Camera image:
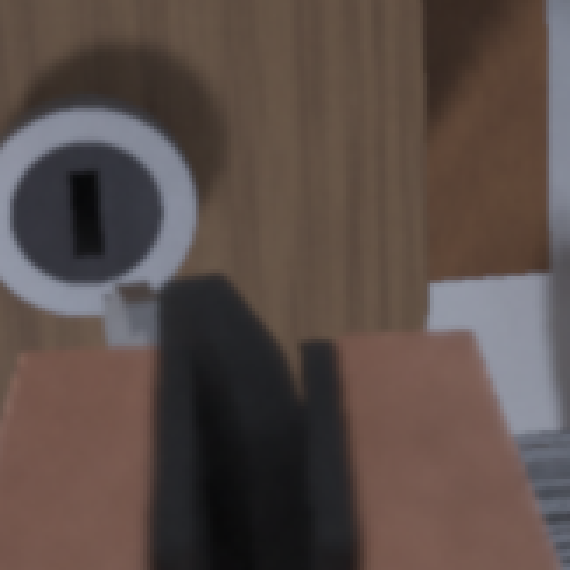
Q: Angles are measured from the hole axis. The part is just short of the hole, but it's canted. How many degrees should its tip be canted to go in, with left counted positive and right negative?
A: -9°
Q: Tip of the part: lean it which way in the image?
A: Right
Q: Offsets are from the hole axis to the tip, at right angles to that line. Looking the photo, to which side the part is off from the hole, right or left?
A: Right
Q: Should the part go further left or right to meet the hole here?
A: left
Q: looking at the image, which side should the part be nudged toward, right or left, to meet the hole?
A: left
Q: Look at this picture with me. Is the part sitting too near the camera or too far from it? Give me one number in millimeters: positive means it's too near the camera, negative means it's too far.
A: +2.9 mm
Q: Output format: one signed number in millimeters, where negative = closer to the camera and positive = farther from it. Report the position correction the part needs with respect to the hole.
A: 2.9
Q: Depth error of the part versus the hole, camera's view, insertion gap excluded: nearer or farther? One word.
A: nearer
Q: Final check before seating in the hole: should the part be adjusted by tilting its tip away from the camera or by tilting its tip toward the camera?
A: It should be adjusted by tilting its tip 3° toward the camera.
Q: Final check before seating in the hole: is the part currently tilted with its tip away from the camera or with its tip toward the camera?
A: It is tilted with its tip 3° away from the camera.
